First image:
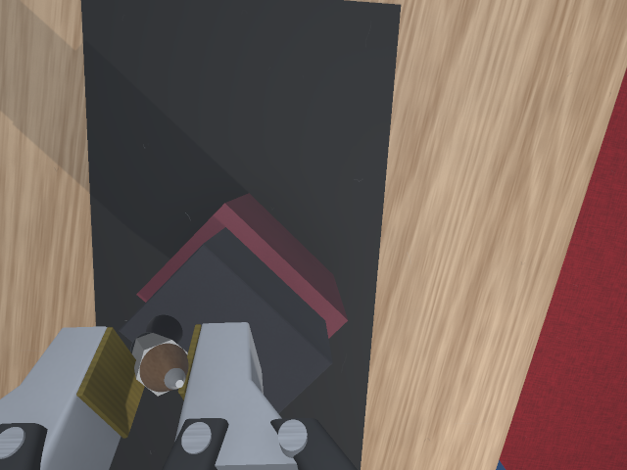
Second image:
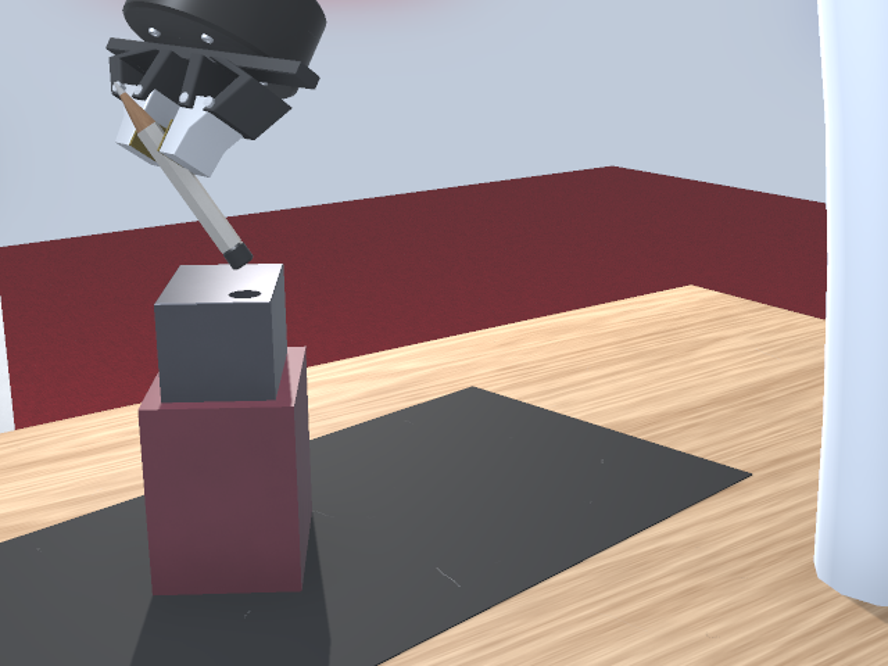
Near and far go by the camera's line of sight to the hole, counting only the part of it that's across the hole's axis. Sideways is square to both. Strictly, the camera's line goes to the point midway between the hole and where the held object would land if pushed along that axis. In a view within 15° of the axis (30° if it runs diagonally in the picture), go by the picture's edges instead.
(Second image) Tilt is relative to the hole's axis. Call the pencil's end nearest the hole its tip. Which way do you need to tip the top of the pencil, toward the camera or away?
toward
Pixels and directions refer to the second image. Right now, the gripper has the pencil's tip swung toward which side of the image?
Right
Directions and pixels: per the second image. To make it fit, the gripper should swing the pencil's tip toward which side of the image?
Left
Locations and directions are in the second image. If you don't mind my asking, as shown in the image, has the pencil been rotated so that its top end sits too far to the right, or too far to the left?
Its top end sits 32° too far to the left.
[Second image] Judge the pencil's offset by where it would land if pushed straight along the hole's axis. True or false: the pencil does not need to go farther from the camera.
False
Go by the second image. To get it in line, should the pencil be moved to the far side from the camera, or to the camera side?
To the far side from the camera, 1 mm.
